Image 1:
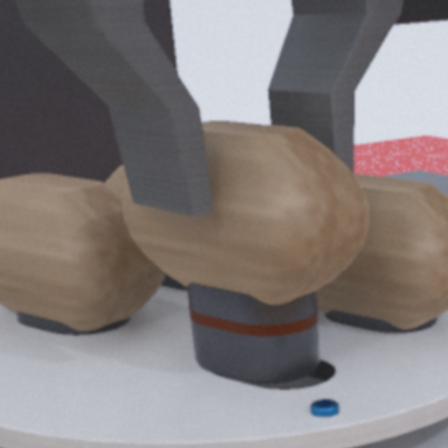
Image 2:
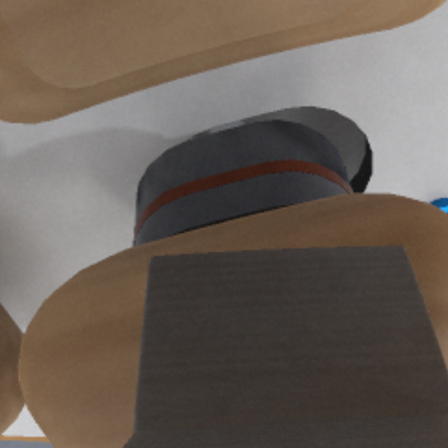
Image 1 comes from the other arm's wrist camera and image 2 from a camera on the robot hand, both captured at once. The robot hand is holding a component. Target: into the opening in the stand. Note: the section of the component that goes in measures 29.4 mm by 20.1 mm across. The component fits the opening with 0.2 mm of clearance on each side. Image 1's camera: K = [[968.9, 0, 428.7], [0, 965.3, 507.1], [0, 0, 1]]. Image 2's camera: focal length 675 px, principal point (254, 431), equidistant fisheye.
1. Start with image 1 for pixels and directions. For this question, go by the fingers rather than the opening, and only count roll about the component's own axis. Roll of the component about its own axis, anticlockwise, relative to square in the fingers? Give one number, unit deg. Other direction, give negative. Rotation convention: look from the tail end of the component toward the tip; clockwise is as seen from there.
+13
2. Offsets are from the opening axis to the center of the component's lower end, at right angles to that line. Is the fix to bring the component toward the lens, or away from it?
Toward the lens, 3 mm.
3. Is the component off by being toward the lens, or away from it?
Away from the lens, 3 mm.
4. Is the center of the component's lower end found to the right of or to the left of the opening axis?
Left
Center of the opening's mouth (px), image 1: (272, 367)
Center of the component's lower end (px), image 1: (257, 363)
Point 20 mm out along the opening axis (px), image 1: (265, 278)
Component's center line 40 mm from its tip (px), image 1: (242, 176)
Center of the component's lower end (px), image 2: (240, 185)
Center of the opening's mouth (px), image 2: (268, 177)
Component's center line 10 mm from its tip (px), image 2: (245, 230)
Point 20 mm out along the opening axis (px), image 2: (286, 274)
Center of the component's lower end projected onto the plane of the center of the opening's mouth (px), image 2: (240, 185)
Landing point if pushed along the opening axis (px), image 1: (257, 364)
